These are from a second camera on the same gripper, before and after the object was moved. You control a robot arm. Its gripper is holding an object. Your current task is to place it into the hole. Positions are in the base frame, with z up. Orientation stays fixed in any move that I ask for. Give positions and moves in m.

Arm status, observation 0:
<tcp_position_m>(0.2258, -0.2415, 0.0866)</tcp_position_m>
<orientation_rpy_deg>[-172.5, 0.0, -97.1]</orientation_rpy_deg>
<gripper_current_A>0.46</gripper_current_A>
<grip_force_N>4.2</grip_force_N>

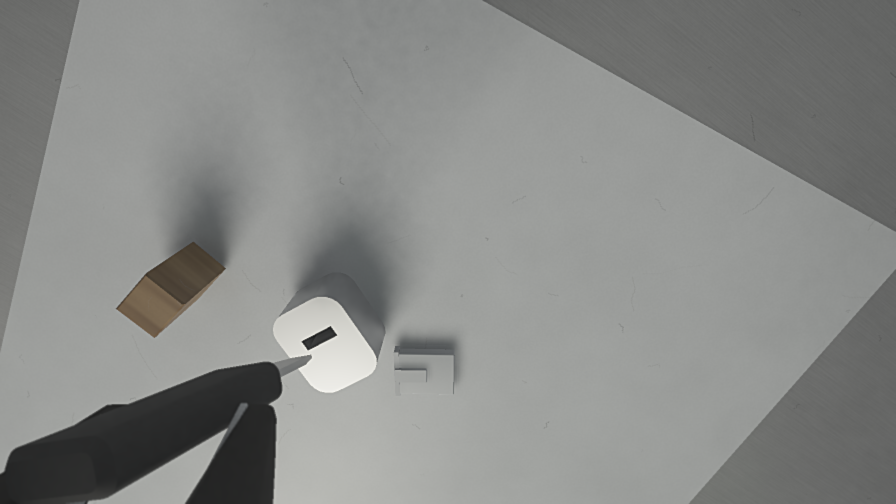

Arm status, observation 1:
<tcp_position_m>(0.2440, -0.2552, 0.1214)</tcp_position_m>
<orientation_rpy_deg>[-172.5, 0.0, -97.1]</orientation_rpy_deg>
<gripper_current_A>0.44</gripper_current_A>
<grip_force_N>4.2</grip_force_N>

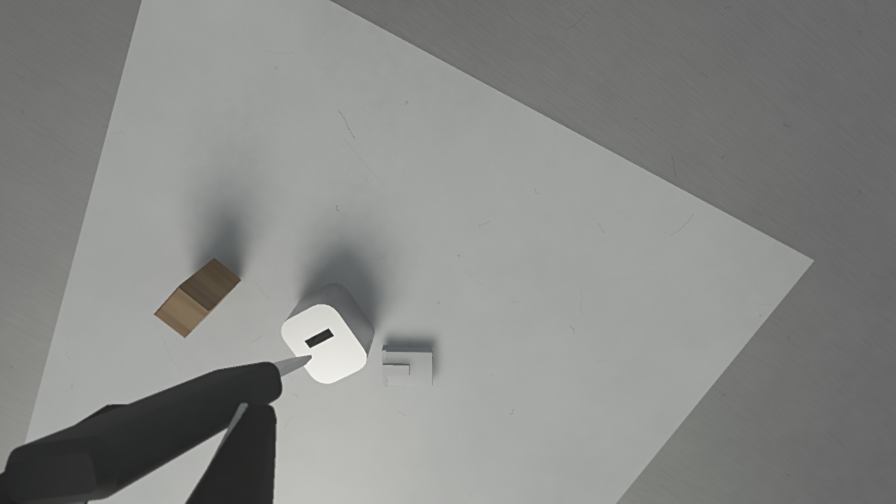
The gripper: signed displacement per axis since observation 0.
(0.0182, -0.0137, 0.0348)
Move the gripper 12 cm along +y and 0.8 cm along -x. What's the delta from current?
(-0.0080, 0.1200, 0.0000)
